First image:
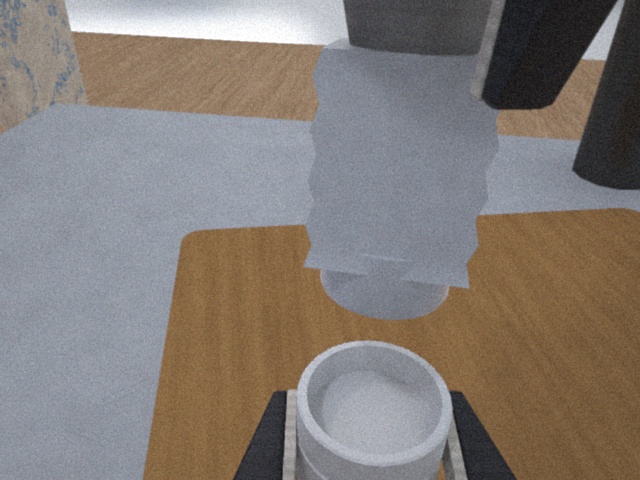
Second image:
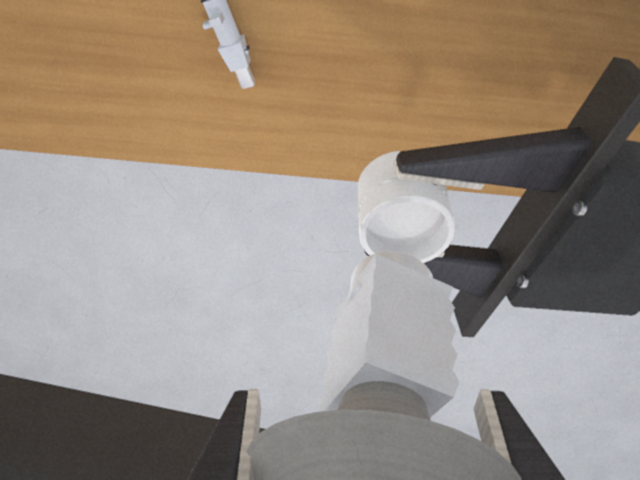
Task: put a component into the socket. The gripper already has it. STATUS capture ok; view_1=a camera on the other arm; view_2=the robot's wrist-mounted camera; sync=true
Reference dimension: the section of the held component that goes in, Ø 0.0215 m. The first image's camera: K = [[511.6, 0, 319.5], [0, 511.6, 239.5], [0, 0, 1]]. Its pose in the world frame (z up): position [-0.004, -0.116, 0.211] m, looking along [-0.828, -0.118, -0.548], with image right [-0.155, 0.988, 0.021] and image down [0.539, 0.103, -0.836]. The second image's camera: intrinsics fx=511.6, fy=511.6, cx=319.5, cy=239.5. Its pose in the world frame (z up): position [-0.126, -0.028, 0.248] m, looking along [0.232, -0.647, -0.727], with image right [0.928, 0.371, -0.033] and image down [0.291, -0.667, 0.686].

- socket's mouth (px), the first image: x=374, y=394
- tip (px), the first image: x=383, y=285
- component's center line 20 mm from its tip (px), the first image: x=397, y=172
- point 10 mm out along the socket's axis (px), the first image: x=378, y=354
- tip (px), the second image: x=392, y=280
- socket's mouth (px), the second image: x=406, y=234
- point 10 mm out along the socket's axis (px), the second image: x=410, y=258
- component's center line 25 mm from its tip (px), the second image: x=387, y=356
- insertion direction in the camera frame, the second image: [0.03, -0.69, 0.73]
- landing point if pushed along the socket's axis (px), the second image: x=387, y=229
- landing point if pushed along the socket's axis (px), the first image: x=373, y=368

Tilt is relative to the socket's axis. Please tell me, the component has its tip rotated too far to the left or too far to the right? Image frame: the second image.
Too far to the right.

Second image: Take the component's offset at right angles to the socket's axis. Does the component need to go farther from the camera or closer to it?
Farther from the camera, by 3 mm.

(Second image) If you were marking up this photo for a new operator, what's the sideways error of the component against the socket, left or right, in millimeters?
Left, 5 mm

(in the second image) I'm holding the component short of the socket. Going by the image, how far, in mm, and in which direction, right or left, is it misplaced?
5 mm, left

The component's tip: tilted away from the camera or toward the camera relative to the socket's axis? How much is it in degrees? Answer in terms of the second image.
5° away

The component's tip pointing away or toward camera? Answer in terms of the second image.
away
